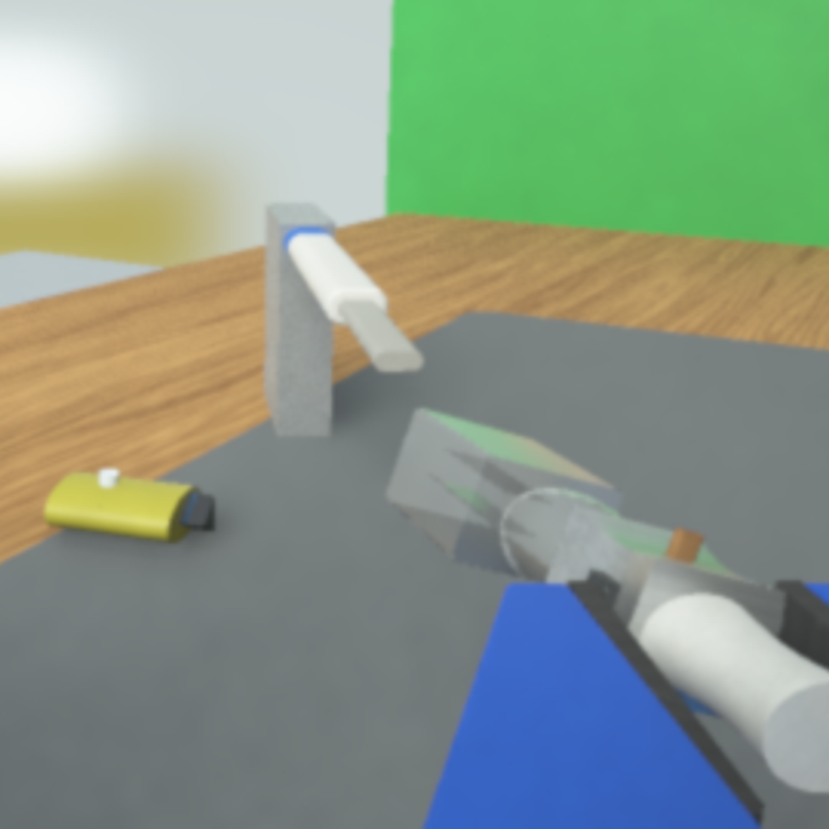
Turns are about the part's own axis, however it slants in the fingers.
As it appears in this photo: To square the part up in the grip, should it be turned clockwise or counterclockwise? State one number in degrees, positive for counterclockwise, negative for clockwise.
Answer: 18.5
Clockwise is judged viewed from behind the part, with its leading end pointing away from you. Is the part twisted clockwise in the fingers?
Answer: yes
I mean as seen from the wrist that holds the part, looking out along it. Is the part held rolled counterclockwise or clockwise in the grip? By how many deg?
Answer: clockwise, 18.5 degrees
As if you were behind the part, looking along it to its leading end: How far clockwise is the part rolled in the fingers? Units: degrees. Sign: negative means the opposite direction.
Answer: 18.5
